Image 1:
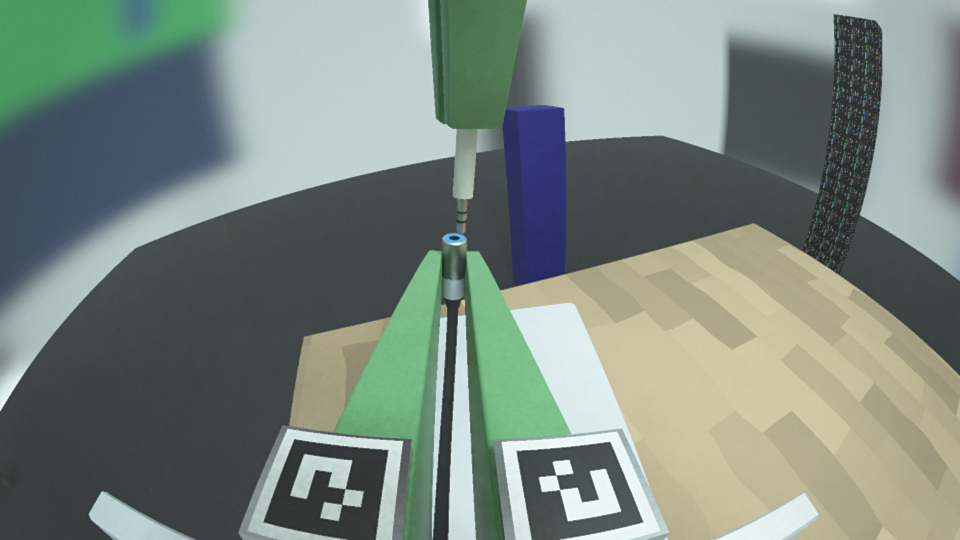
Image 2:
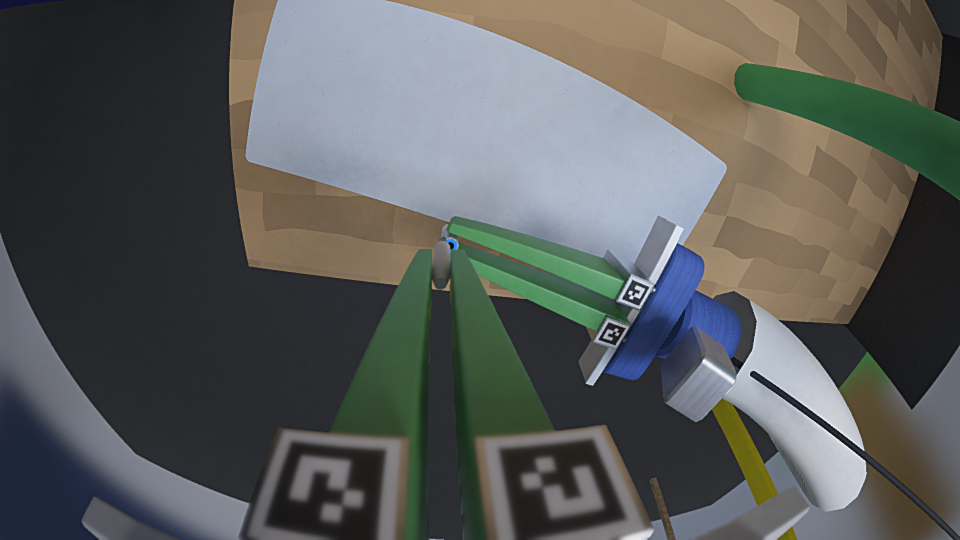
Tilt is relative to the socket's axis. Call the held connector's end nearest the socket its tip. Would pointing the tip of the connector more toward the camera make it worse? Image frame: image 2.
No

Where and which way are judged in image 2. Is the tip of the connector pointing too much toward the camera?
No

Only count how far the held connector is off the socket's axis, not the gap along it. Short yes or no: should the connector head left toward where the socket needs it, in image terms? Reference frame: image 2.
No

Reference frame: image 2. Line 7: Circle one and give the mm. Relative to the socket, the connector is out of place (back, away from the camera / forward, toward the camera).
Forward, toward the camera, 3.7 mm

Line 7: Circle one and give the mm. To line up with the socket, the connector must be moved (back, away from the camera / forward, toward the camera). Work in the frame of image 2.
Back, away from the camera, 3.7 mm

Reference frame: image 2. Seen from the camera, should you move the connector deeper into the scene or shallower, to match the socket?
Deeper
